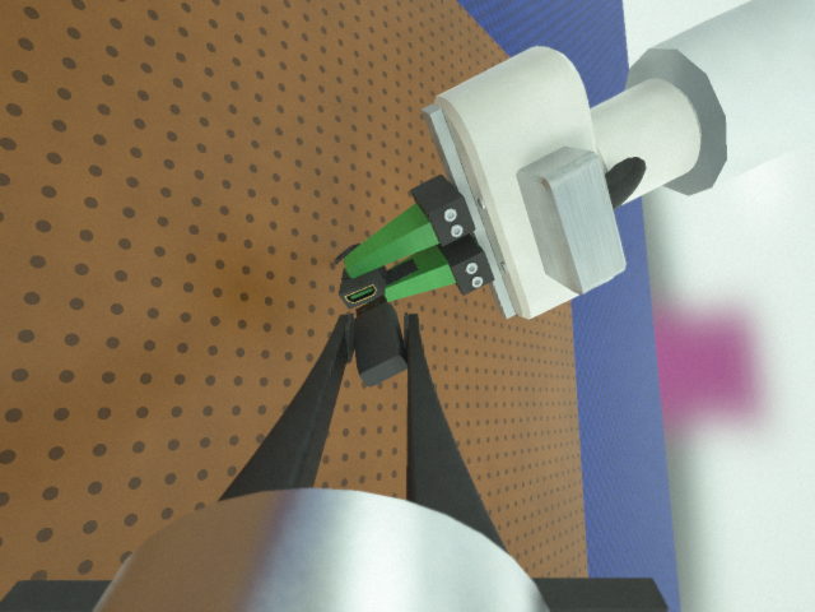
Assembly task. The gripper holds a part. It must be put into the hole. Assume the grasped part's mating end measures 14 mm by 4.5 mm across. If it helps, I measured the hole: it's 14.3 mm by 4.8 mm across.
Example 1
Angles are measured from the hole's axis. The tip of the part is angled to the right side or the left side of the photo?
It is angled to the left side.
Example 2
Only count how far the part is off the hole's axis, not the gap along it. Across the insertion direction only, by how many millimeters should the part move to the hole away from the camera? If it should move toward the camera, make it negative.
+3.6 mm
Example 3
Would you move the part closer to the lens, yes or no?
No
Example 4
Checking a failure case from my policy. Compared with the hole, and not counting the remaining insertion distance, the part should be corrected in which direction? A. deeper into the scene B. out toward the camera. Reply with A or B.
A
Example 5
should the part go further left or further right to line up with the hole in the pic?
further left
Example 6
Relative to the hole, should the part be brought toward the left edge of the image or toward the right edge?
It should be brought toward the left edge.
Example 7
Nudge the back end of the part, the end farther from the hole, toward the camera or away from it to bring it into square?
Away from it
